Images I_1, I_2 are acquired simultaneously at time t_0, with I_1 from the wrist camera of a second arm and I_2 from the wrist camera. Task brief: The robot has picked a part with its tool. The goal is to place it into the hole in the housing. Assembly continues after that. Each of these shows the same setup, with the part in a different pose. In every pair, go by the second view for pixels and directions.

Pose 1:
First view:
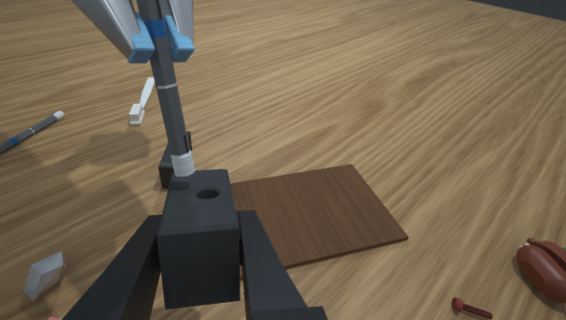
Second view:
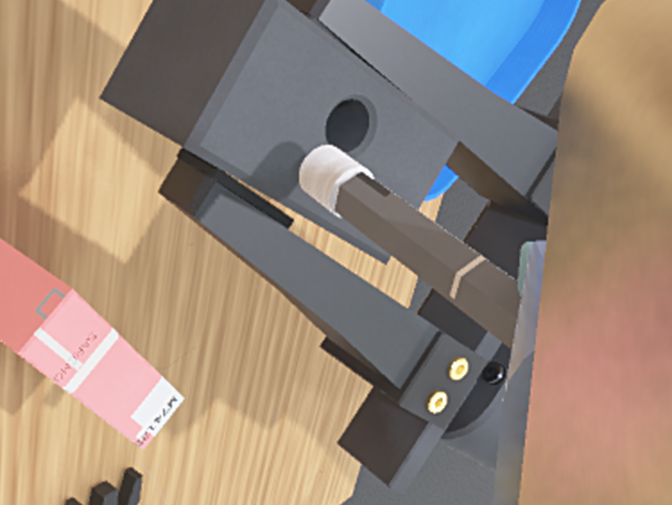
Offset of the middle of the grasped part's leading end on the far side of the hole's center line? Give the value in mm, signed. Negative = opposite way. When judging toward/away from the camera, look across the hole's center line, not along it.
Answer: -7.5
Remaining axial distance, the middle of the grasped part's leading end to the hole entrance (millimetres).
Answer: 5.7 mm

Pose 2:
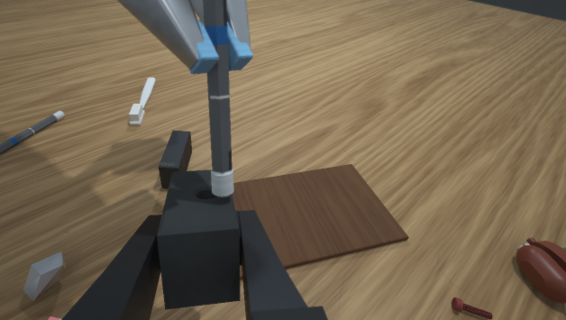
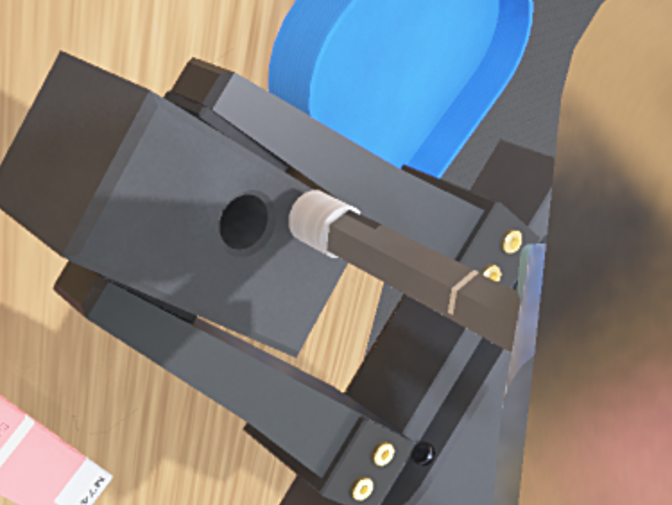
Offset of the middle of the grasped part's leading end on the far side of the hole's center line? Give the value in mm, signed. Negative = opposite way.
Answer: 7.1
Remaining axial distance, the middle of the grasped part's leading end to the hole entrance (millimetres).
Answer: 2.8 mm

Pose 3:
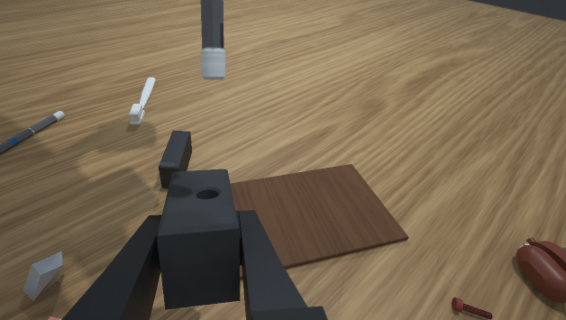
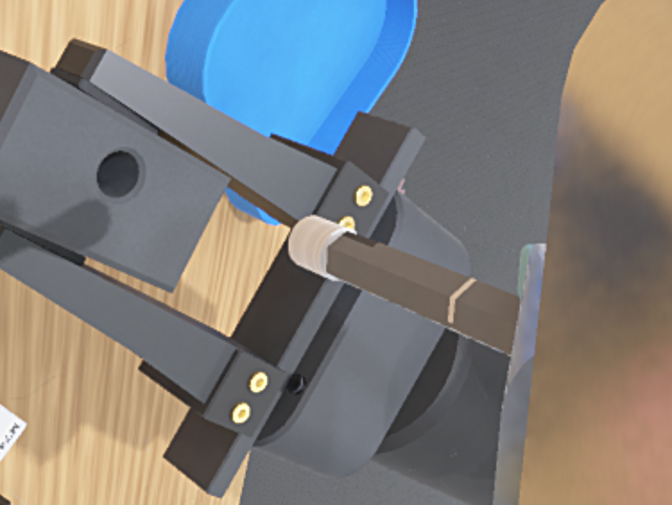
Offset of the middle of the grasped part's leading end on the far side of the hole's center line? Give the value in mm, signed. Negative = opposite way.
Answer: 5.6
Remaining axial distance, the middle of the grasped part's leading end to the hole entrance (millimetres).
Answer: 44.3 mm
